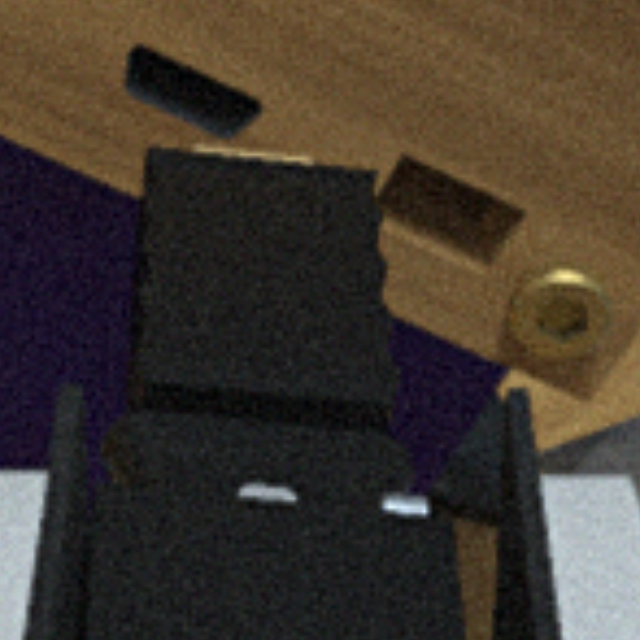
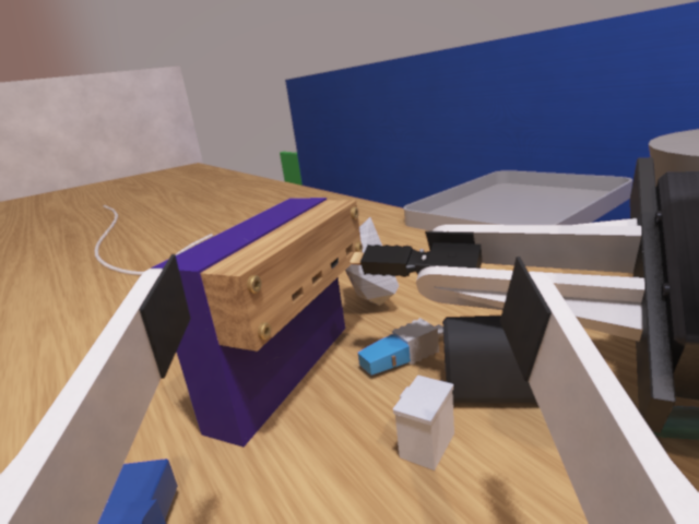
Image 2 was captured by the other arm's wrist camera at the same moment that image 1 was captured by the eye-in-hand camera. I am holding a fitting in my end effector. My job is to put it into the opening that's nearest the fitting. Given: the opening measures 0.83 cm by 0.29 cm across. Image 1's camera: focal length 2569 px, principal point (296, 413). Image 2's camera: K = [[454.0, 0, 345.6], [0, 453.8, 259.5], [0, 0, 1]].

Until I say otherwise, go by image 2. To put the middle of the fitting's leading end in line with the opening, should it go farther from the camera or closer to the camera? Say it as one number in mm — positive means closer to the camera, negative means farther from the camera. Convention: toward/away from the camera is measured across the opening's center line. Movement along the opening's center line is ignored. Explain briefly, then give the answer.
Image 2: tip at (352, 258), opening at (334, 263)
Image 1: tip at (251, 166), opening at (188, 95)
Let g be the gap along the axis, d the offset away from image 2's camera, and s the offset downward in image 2
s ≈ -2.7 mm
In image 2 it looks 8.5 mm out along the axis: 0.89 g + 0.46 d = 8.5
In image 1 it looks 3.9 mm across the axis (right is positive): 0.69 d - 0.72 s = 3.9
Solving: g = 8.1 mm, d = 2.8 mm
Answer: 2.8
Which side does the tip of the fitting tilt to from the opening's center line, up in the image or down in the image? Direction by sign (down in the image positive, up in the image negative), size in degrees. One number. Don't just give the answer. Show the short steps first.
Tip at (352, 258)
50 mm back along its center line: (456, 263)
If it were straight, that would be at (456, 264)
The difference has a component of 1.2 px up in the image
At about 2.28 px/mm, that's 1.2 / 2.28 = 0.5 mm
Its back end leans asin(0.5 / 50) = 1° that way, so its tip points down in the image
Answer: 1
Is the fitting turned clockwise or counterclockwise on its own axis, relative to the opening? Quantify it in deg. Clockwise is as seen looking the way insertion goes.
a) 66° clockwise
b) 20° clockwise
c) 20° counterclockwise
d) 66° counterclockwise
c
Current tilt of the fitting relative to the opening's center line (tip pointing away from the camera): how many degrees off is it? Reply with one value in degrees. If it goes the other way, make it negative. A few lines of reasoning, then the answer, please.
If it were straight, the fitting would be seen about 65° from end-on
It's seen about 66° from end-on
Its back end leans 66 - 65 = 1° farther from the camera, so its tip points closer to the camera
Answer: -1
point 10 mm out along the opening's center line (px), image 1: (182, 174)
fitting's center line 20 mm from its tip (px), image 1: (255, 358)
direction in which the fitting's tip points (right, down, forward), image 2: [-0.91, -0.04, 0.42]
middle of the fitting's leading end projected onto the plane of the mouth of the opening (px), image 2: (337, 258)
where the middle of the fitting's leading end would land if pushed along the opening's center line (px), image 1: (253, 102)
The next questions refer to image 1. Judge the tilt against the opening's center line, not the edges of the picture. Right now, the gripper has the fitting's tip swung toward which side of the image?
Left
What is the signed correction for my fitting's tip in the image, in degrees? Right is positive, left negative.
2°
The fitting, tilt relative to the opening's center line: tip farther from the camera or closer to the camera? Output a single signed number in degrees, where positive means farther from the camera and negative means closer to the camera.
-1
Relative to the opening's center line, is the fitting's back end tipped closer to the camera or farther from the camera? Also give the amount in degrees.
1° farther
